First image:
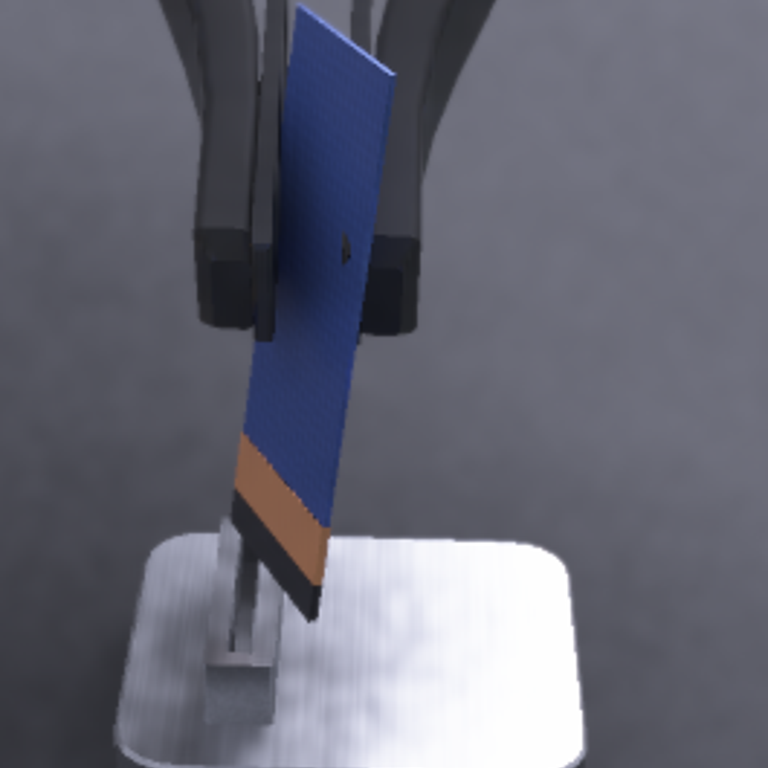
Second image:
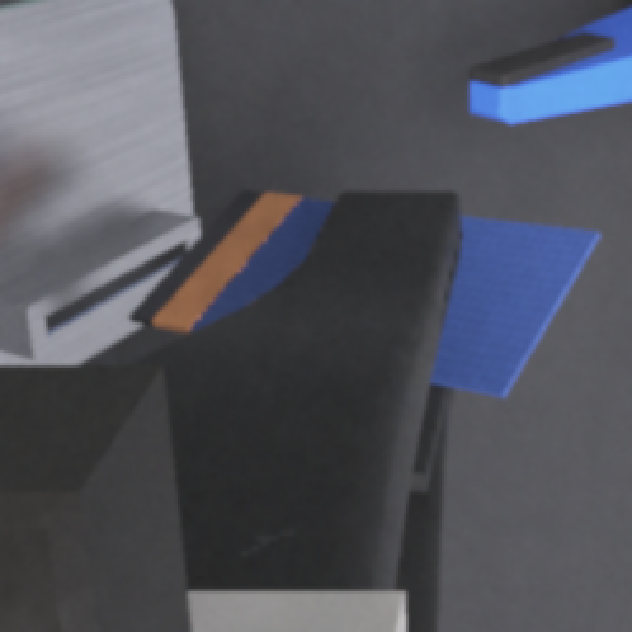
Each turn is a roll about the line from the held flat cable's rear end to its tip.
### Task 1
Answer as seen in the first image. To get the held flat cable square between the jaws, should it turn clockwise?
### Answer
Yes
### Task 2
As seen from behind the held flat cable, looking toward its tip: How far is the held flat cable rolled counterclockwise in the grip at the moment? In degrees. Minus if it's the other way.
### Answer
23.7
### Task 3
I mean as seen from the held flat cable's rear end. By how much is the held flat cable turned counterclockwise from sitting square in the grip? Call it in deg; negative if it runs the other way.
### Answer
23.7
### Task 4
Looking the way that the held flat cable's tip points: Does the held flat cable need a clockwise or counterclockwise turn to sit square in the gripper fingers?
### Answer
Clockwise
